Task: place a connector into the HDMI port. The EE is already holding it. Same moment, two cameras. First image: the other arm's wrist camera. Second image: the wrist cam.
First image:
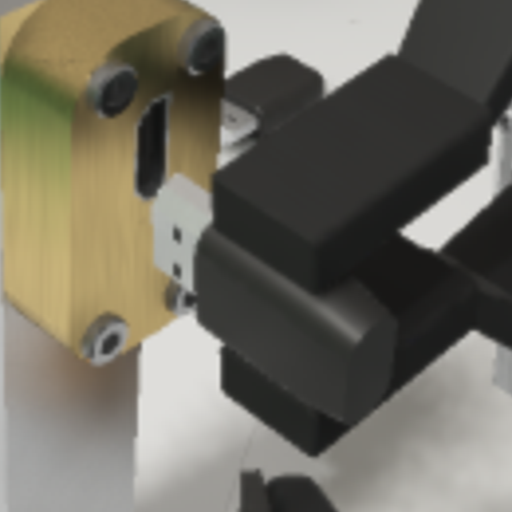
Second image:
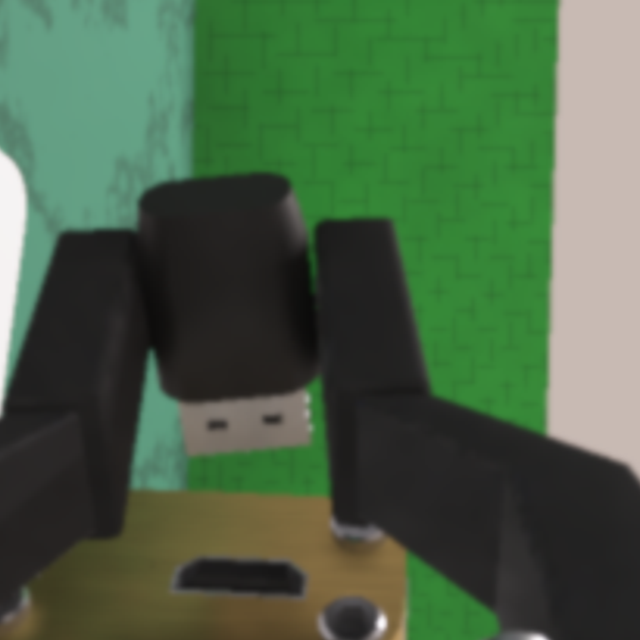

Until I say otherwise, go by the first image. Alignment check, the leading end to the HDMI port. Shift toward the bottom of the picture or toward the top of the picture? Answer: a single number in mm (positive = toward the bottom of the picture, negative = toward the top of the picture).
-6.5
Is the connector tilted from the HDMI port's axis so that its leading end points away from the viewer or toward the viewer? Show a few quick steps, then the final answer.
If it were straight, the connector would be seen about 56° from end-on
It's seen about 59° from end-on
Its rear end leans 59 - 56 = 3° away from the viewer, so its leading end points toward the viewer
Final answer: Toward
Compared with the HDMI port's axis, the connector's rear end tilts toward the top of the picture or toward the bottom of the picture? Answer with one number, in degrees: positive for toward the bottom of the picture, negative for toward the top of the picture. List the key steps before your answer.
Leading end at (165, 224)
30 mm back along its center line: (357, 362)
If it were straight, that would be at (355, 354)
The difference has a component of 6.0 px toward the bottom of the picture
At about 9.19 px/mm, that's 6.0 / 9.19 = 0.7 mm
Its rear end leans asin(0.7 / 30) = 1° that way, so its leading end points toward the top of the picture
Final answer: +1
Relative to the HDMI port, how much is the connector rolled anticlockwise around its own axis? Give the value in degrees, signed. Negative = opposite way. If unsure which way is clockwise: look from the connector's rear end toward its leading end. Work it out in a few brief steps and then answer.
Across its leading end, its midline runs from (151, 234) to (178, 215)
Matched to the HDMI port, that would run from (151, 232) to (178, 216)
So it's rolled about 8° anticlockwise
Final answer: +8
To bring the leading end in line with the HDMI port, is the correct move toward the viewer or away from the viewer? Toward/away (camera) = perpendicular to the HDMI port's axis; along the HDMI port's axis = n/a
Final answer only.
Away
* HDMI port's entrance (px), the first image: (151, 151)
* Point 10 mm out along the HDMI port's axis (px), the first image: (208, 188)
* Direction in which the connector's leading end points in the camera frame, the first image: [-0.68, -0.54, 0.49]
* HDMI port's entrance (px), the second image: (241, 576)
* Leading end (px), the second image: (249, 438)
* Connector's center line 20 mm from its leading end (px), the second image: (228, 292)
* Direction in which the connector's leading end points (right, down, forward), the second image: [0.08, 0.87, 0.48]
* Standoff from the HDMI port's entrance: 12.1 mm
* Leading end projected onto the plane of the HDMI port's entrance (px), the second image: (254, 518)
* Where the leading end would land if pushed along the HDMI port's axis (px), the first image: (95, 178)
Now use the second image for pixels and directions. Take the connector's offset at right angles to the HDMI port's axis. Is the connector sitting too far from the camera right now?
Yes
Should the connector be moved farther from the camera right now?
No
